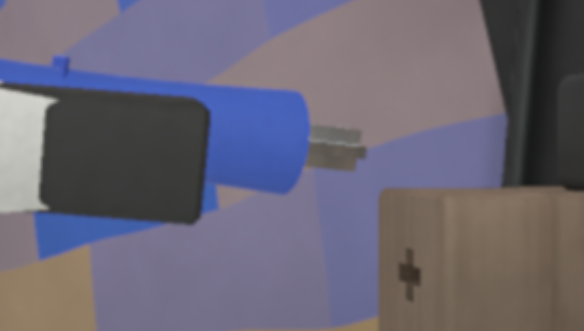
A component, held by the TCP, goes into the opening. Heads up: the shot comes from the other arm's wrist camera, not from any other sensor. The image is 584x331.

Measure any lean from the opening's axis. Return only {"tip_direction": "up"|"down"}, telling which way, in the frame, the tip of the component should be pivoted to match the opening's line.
{"tip_direction": "up"}
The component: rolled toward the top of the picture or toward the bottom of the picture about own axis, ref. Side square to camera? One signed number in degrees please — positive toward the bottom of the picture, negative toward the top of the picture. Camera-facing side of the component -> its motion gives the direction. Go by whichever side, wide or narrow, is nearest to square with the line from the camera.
4
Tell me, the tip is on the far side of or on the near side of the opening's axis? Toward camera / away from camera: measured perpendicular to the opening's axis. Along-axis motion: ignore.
far side
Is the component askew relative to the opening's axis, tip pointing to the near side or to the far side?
far side
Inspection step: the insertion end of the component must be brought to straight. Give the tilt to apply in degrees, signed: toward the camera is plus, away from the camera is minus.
12°
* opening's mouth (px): (409, 274)
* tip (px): (355, 150)
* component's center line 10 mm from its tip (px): (253, 139)
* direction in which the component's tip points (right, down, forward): [0.96, 0.10, 0.27]
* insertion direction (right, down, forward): [1.00, 0.00, 0.06]
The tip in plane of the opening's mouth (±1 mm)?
yes
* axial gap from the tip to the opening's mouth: 1 mm
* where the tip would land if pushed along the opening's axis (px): (362, 150)
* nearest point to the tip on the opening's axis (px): (400, 274)
